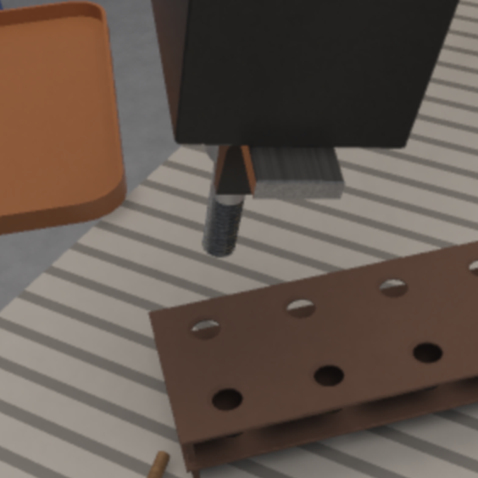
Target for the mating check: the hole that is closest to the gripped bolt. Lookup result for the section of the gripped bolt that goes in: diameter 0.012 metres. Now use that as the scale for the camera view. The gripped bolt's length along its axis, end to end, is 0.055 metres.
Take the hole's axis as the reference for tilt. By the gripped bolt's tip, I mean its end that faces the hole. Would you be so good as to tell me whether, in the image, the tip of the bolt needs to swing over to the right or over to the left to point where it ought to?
It needs to swing 12° over to the right.
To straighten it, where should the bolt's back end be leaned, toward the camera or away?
It should be leaned away from the camera.
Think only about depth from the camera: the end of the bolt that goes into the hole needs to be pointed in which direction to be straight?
Toward the camera
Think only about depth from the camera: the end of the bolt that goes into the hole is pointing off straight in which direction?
Away from the camera
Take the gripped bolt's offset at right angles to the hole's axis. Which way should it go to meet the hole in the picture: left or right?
Left
